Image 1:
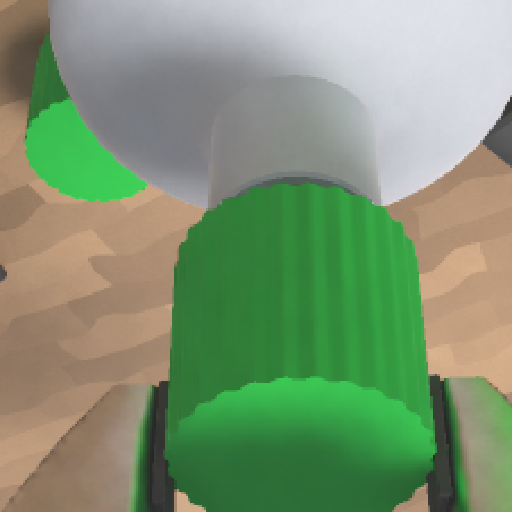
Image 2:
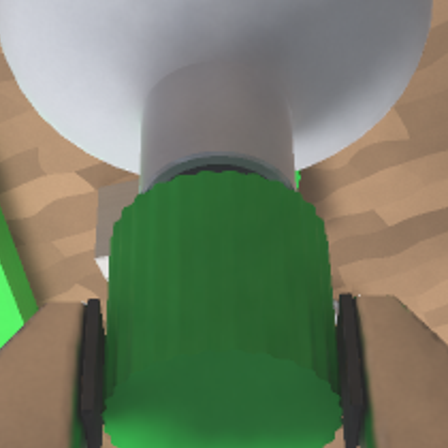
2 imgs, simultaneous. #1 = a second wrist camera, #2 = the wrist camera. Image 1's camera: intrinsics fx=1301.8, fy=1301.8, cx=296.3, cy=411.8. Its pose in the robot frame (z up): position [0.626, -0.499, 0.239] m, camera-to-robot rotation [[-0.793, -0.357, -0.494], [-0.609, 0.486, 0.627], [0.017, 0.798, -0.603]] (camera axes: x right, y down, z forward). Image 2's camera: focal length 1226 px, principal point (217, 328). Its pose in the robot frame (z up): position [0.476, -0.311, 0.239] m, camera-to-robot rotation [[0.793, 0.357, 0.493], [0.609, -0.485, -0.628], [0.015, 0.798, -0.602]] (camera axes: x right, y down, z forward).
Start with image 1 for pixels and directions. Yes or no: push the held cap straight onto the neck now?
Yes. It's lined up and straight, so guide it straight on.
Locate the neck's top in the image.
(295, 239)
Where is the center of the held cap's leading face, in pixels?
(296, 272)
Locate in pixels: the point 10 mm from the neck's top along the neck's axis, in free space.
(297, 299)
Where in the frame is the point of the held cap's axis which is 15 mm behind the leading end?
(298, 369)
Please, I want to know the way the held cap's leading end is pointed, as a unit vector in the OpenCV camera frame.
[-0.02, -0.80, 0.60]
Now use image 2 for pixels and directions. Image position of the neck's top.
(218, 210)
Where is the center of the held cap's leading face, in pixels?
(218, 246)
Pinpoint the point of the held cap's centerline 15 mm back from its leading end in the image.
(220, 335)
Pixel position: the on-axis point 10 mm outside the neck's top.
(219, 266)
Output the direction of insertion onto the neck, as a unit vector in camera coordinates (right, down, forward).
[-0.02, -0.80, 0.60]
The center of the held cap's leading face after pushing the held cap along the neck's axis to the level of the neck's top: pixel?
(218, 213)
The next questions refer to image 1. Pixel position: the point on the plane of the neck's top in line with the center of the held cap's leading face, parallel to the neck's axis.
(295, 236)
